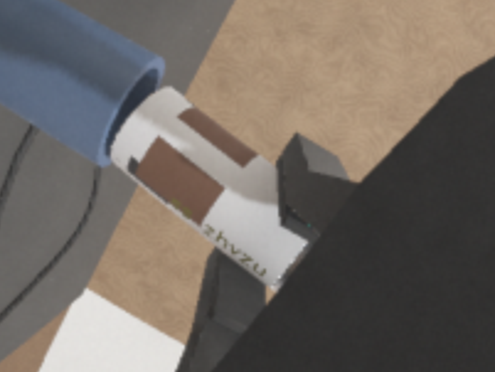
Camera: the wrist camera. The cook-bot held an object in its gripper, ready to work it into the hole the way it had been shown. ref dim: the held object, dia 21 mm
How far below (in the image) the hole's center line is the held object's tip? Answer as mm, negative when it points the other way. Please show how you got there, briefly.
Tip at (142, 124), hole at (132, 112)
Gap along the axis ≈ 3.3 mm
Pushed straight in, it lands at (129, 117)
Its miss has a component of 5.6 px toward the bottom of the picture
Scale that way ≈ 4.5 px/mm
Offset = 5.6 / 4.5 = 1.2 mm
So: +1.2

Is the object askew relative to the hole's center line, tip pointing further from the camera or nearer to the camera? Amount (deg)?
further, 6°
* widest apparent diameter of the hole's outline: 101 px
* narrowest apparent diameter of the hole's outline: 25 px
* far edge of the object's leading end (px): (154, 132)
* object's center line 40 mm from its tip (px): (287, 237)
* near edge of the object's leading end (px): (128, 116)
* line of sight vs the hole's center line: 76°
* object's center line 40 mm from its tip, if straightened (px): (303, 212)
